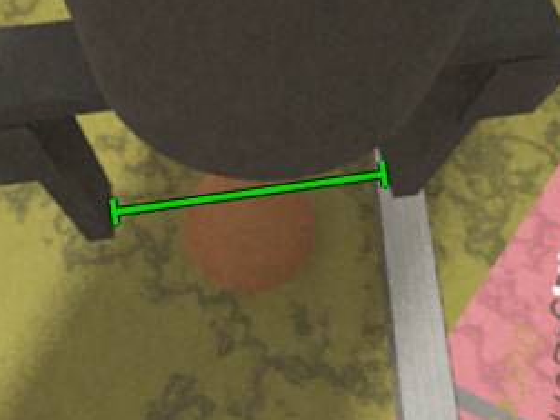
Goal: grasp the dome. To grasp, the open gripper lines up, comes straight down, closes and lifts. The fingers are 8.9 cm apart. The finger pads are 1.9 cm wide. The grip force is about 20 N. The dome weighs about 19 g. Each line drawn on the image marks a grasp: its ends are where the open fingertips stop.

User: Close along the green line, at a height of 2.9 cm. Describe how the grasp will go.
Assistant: The fingers miss it, and close on air.
